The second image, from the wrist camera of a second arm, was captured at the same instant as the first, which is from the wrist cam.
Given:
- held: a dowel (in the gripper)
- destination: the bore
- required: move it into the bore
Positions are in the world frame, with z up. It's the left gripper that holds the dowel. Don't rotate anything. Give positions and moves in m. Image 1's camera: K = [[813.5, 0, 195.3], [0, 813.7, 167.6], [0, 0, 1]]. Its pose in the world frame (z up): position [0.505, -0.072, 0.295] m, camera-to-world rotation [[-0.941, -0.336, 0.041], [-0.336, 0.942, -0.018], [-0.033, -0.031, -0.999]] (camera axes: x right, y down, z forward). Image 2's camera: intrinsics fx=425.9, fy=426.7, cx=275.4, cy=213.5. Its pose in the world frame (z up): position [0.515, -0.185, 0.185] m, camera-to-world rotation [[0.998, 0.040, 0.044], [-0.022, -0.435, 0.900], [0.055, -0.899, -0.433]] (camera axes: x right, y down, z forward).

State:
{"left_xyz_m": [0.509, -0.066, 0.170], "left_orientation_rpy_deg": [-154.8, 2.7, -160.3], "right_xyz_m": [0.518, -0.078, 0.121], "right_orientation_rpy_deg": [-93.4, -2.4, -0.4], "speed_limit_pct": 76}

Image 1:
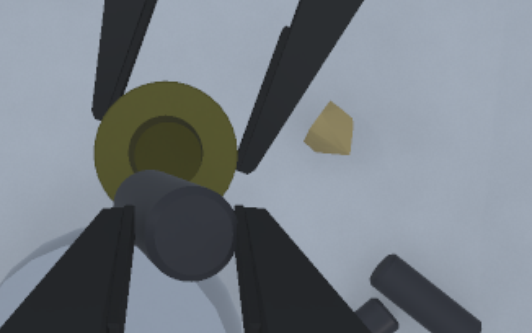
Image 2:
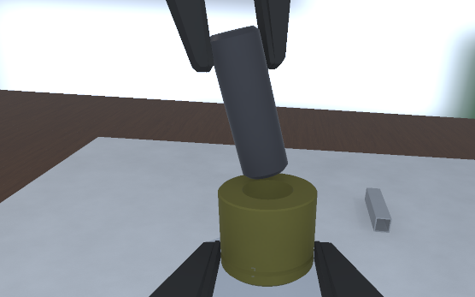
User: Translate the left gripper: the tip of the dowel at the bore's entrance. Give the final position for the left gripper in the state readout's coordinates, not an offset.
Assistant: [0.509, -0.077, 0.169]

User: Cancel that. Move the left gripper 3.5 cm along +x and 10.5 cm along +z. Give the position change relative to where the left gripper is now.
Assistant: [0.035, 0.000, 0.105]
